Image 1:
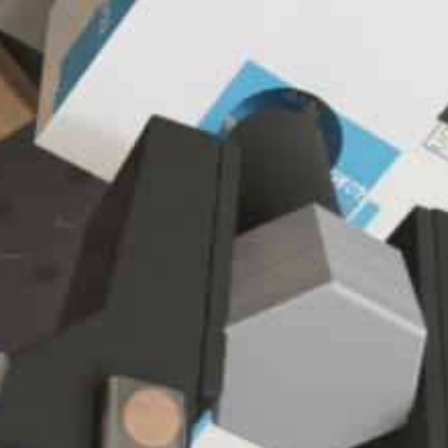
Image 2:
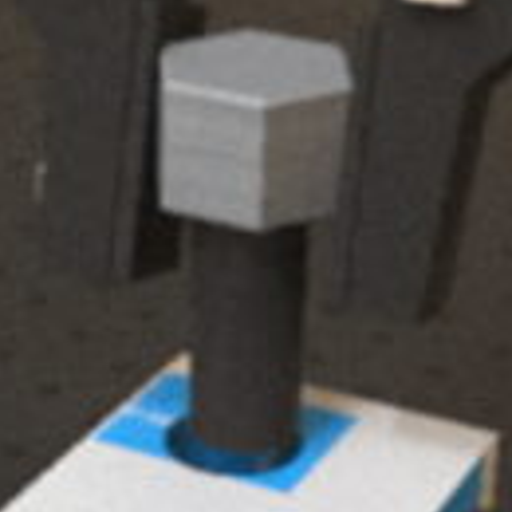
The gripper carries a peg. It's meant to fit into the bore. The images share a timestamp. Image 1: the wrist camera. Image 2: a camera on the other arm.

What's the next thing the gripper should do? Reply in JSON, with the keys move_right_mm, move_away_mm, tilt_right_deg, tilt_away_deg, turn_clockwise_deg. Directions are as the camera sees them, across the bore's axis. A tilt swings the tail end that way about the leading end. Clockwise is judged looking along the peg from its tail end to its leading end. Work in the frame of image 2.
{"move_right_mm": -1.1, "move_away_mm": -0.4, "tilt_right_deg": 0, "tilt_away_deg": 0, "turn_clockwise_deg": 0}
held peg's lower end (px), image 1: (272, 153)
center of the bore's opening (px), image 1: (280, 143)
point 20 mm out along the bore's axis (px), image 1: (300, 237)
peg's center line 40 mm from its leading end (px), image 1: (317, 373)
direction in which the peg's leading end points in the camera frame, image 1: [-0.15, -0.46, 0.88]
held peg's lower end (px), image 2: (244, 425)
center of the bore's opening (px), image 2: (233, 440)
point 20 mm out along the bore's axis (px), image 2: (238, 272)
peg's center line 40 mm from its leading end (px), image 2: (255, 74)
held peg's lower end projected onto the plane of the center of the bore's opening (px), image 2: (243, 439)
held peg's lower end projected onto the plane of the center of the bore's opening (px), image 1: (270, 145)
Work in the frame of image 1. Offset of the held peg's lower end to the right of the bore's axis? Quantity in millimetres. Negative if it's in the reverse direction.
-1.2
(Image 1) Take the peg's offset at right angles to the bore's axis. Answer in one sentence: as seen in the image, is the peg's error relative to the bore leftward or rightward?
Its error is leftward.
